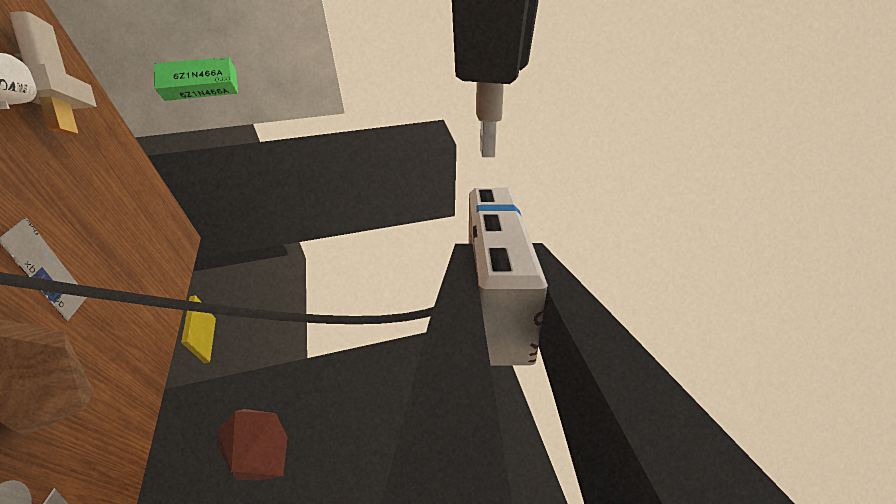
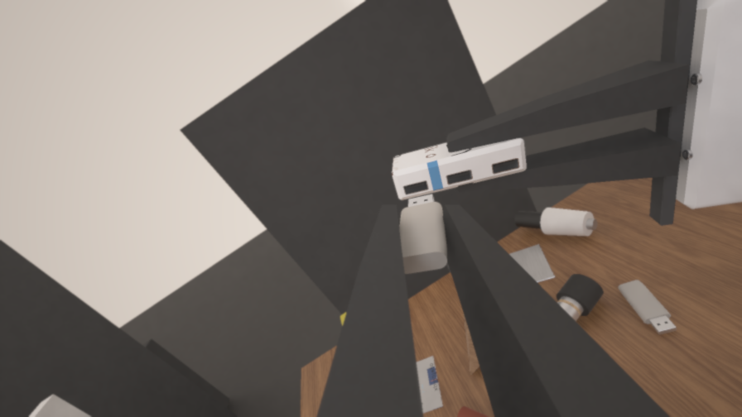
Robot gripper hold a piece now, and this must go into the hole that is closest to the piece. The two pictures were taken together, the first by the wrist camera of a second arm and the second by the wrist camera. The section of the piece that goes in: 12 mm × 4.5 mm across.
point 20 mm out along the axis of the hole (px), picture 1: (488, 142)
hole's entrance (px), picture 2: (415, 187)
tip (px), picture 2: (421, 200)
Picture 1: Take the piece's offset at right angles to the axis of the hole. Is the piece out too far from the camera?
No
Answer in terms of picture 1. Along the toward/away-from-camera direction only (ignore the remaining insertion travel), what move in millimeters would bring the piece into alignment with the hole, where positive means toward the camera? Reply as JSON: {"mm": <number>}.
{"mm": -2.2}
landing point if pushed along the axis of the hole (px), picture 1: (485, 197)
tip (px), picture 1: (487, 153)
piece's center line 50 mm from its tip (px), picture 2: (421, 259)
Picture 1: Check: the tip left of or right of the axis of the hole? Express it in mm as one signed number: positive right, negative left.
-0.4
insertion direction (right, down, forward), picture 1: [0.01, 0.86, 0.51]
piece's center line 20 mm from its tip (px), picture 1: (489, 92)
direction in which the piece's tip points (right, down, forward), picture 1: [0.01, 0.88, 0.47]
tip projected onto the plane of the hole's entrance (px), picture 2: (420, 187)
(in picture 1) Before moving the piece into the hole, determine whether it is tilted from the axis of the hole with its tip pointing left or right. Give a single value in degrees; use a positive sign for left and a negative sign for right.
-1
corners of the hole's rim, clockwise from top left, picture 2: (403, 186), (426, 180), (428, 189), (405, 194)
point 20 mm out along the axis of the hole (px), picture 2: (417, 203)
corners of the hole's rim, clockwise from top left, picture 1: (478, 189), (491, 189), (494, 202), (480, 202)
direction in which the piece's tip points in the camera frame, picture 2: [0.14, -0.46, 0.88]
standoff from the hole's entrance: 16.6 mm
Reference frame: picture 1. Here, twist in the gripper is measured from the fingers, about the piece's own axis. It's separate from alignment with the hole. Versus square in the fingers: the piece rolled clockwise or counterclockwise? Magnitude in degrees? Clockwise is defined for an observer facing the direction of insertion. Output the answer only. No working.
counterclockwise, 16°
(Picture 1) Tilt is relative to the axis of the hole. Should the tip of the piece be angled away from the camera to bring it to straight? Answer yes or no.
yes
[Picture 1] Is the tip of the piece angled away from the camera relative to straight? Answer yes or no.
no
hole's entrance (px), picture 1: (486, 195)
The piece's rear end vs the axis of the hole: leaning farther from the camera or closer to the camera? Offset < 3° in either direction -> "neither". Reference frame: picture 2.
neither
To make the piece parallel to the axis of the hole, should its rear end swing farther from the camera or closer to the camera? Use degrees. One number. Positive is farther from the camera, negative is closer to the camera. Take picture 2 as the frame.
-1
